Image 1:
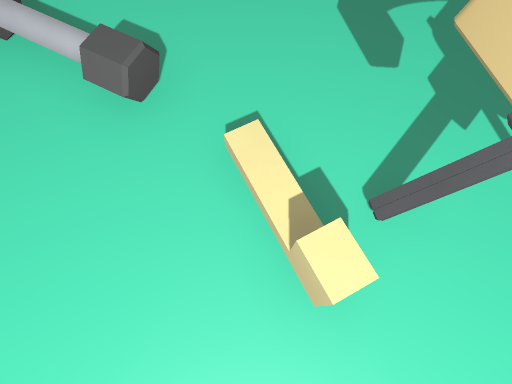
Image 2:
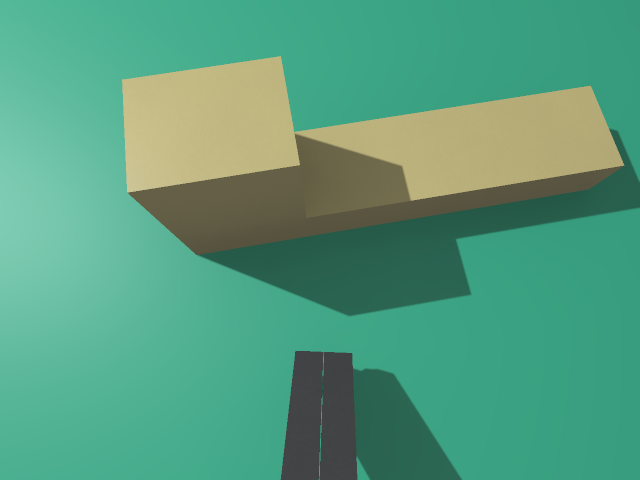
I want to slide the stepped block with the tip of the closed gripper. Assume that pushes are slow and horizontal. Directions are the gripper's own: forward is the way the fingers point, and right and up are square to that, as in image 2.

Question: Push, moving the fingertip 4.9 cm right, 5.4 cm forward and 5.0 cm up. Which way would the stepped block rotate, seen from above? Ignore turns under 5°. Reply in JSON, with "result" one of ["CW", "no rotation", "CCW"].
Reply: {"result": "CCW"}
